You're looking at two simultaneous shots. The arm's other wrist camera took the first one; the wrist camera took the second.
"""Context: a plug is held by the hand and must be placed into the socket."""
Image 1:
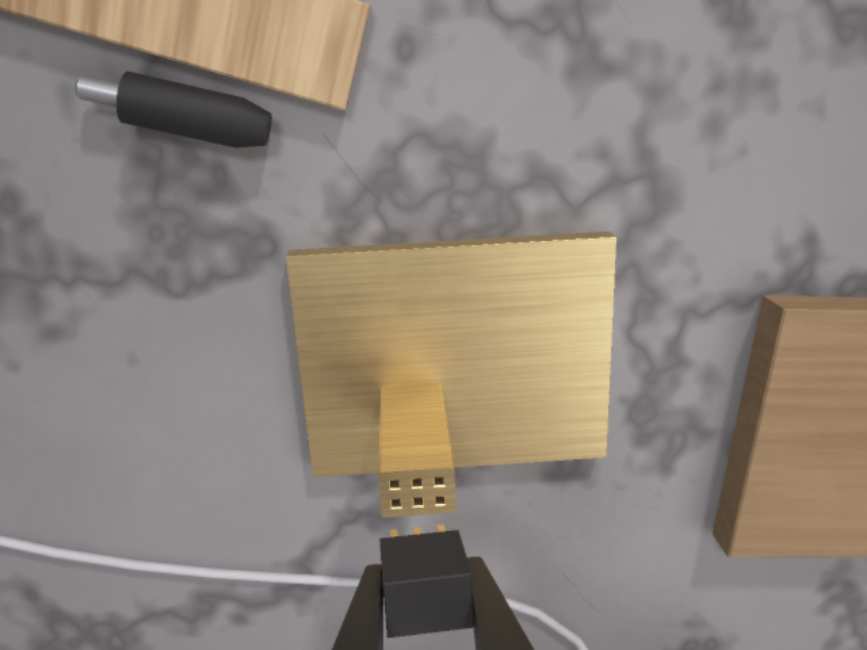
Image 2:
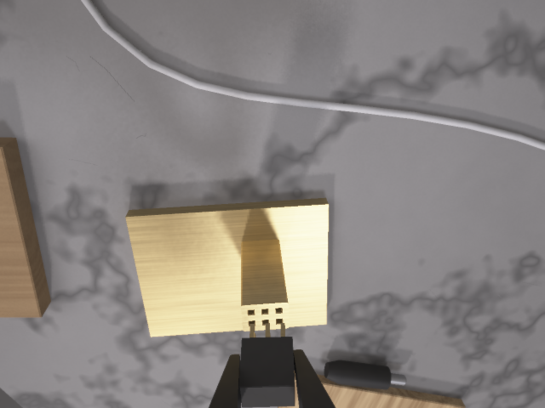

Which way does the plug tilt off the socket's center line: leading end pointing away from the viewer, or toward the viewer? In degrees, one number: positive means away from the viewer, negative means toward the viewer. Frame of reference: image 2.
-10

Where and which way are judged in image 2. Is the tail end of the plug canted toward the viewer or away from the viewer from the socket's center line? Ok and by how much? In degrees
10° away

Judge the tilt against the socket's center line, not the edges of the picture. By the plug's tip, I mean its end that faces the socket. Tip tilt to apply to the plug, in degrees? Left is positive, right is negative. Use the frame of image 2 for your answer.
+4°

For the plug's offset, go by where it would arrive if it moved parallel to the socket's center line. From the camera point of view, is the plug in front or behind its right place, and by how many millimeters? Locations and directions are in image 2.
In front, 4.5 mm
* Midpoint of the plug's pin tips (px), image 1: (417, 541)
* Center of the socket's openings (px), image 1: (417, 492)
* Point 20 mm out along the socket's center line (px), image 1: (420, 549)
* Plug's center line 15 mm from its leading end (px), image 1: (424, 578)
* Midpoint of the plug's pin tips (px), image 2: (267, 329)
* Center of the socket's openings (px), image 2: (265, 317)
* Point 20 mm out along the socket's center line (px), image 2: (268, 357)
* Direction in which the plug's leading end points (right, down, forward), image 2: [0.00, -0.59, 0.81]
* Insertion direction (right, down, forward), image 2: [-0.06, -0.45, 0.89]
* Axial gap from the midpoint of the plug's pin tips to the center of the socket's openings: 11.6 mm
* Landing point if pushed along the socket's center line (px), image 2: (266, 307)
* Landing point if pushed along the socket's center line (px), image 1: (416, 509)

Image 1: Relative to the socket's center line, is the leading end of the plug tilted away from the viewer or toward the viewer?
Away
